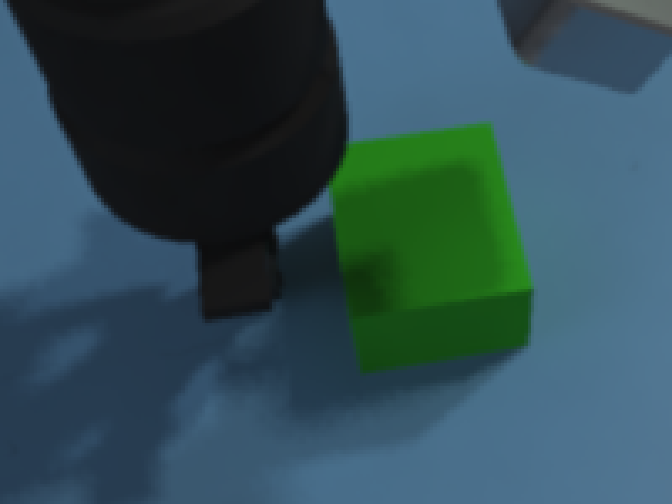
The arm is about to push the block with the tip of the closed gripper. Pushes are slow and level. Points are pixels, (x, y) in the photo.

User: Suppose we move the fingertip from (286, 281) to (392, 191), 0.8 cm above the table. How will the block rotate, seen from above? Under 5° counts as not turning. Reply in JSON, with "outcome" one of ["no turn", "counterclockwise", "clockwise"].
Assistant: {"outcome": "clockwise"}
